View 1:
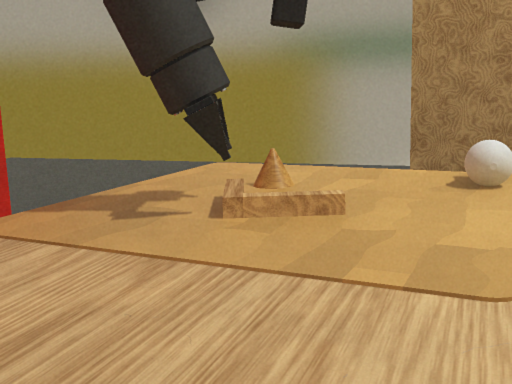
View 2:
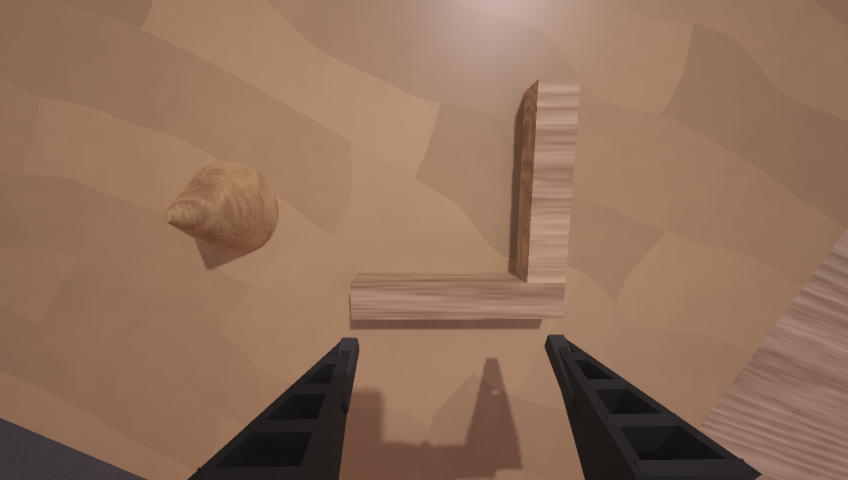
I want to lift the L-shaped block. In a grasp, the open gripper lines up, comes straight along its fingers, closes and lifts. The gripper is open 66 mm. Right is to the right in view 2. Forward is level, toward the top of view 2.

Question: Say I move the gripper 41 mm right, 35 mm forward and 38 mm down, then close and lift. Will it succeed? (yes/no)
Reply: yes
